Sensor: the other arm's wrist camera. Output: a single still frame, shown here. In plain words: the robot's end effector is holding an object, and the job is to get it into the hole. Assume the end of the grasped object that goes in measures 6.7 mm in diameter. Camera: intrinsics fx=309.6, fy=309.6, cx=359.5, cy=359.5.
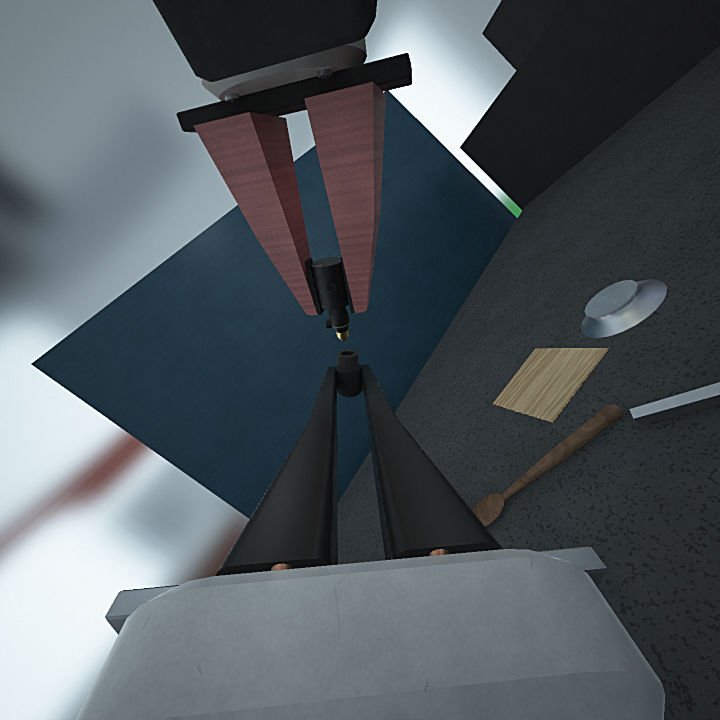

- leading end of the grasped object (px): [344, 339]
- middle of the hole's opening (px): [347, 353]
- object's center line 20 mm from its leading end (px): [336, 306]
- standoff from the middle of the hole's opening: 8 mm
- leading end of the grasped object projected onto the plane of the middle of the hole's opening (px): [345, 353]

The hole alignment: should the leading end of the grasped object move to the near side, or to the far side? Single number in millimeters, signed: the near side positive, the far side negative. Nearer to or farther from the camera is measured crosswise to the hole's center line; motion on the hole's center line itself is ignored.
0

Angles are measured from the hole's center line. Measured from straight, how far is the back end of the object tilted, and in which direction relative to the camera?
10°, toward the camera

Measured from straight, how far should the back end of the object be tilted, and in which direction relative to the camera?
10°, away from the camera

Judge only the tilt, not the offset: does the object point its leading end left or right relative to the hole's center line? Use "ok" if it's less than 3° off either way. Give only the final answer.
right

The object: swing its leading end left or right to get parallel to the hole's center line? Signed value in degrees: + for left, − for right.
+7
